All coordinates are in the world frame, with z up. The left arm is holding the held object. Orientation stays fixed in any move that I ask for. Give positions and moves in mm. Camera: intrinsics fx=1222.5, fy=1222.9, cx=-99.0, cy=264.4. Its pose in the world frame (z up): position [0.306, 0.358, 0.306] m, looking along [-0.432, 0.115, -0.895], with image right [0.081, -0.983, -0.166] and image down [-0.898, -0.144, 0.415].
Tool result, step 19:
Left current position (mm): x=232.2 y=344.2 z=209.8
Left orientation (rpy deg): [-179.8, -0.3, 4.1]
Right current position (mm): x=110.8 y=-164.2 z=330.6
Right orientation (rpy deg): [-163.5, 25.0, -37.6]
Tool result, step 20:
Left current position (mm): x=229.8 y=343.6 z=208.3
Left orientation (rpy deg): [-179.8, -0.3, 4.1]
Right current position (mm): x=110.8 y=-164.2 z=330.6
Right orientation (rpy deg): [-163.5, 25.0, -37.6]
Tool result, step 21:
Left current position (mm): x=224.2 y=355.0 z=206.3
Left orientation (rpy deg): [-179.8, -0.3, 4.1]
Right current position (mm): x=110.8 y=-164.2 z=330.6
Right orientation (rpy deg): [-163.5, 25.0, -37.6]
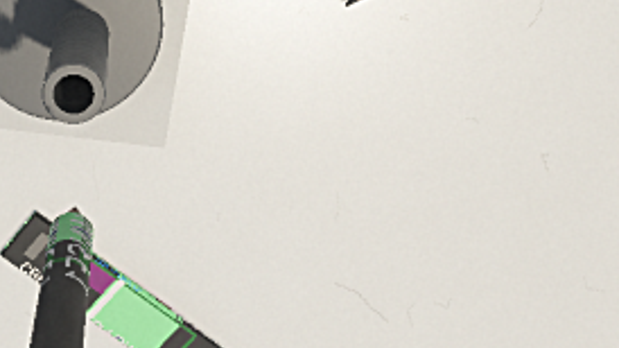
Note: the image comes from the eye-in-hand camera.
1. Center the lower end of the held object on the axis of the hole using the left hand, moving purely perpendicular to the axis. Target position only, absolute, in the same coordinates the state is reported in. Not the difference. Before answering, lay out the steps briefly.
Now at x=224.2 y=355.0 z=206.3
Move by x=10.0 y=3.1 z=0.0
x: 224.2 + 10.0 = 234.2
y: 355.0 + 3.1 = 358.1
z: 206.3 + 0.0 = 206.3
Final answer: x=234.2 y=358.1 z=206.3
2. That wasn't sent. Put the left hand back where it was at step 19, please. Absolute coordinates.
x=232.2 y=344.2 z=209.8
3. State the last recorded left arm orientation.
[-179.8, -0.3, 4.1]
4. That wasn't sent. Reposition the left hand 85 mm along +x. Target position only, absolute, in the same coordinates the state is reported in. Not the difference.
x=309.2 y=355.0 z=206.3
